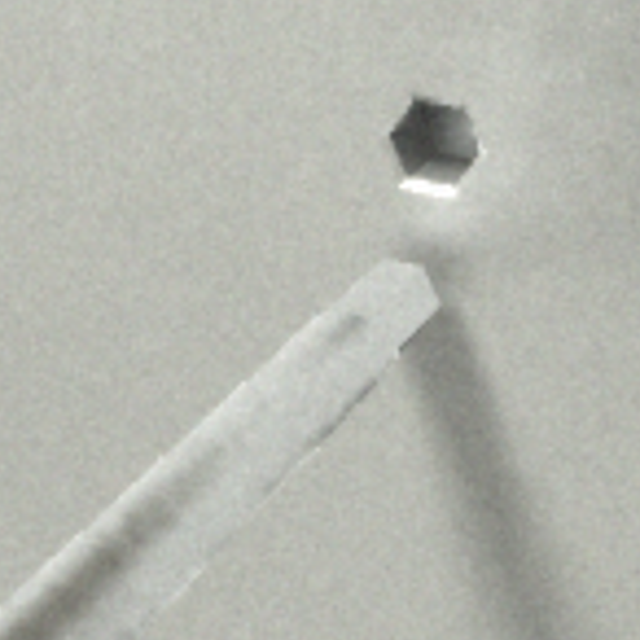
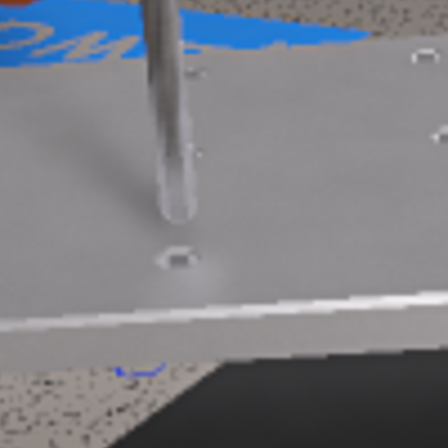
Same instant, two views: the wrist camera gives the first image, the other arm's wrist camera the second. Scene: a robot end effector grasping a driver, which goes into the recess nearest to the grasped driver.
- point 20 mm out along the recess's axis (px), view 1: (309, 251)
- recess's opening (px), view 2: (176, 257)
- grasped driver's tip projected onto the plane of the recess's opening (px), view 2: (180, 232)
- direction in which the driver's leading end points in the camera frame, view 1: [0.36, -0.22, 0.91]
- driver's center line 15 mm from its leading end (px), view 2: (170, 115)
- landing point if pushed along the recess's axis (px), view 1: (415, 281)
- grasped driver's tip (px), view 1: (402, 295)
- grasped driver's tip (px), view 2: (179, 215)
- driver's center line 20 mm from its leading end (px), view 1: (275, 420)
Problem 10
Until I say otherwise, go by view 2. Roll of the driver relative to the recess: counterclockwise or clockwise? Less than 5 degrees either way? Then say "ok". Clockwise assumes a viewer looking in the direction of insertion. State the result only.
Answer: ok
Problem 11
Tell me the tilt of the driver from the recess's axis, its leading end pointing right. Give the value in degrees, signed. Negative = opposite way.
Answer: 0.0
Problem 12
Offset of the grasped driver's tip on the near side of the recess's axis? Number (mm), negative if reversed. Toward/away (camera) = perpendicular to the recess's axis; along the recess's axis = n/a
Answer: -9
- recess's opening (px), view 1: (431, 145)
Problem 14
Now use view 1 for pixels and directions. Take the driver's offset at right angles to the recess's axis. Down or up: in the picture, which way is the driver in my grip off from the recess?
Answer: down
